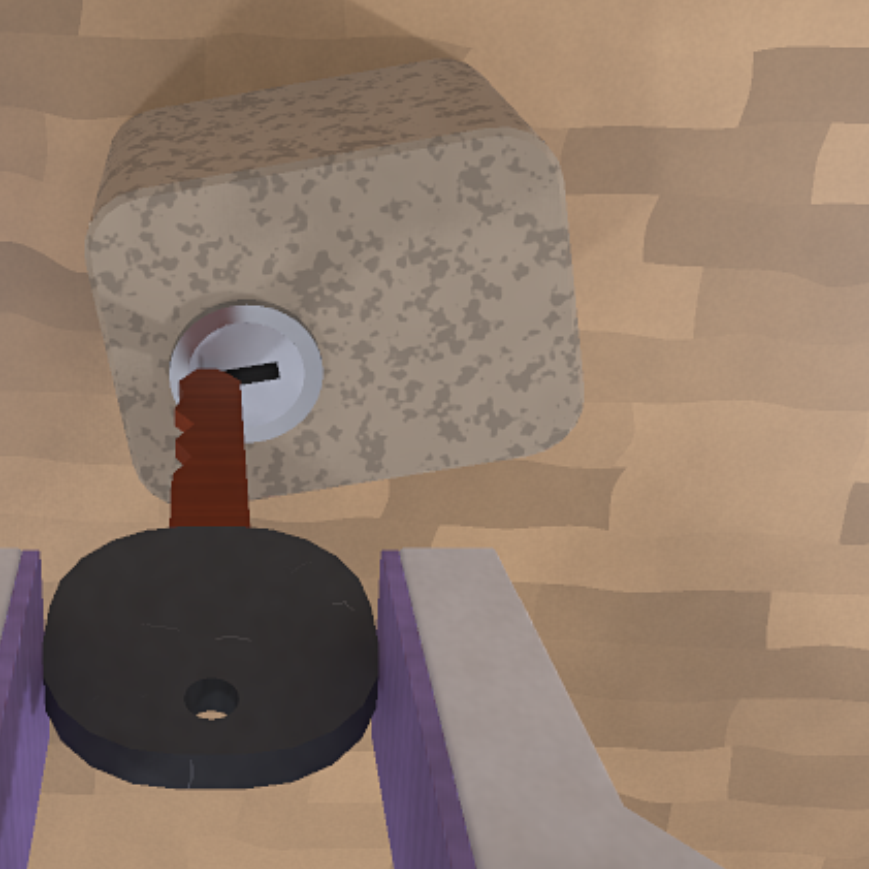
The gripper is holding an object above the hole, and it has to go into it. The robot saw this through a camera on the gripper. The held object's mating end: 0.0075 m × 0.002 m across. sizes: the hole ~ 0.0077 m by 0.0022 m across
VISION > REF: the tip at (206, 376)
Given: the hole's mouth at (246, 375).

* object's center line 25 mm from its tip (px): (208, 503)
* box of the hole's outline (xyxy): [211, 361, 280, 389]
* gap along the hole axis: 1.1 mm
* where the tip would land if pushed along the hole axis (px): (206, 371)

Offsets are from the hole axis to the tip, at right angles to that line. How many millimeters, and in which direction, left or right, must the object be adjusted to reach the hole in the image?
4.5 mm, right

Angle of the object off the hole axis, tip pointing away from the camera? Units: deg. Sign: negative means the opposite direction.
0

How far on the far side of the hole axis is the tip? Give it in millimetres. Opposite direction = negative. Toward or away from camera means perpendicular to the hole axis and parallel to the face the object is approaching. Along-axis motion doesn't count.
-0.6

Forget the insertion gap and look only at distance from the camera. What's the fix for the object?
Move it away from the camera.

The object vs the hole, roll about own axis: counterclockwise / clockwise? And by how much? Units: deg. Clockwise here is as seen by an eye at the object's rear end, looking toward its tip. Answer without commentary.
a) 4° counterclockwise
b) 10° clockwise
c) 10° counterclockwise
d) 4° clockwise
b
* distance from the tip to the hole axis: 4.6 mm
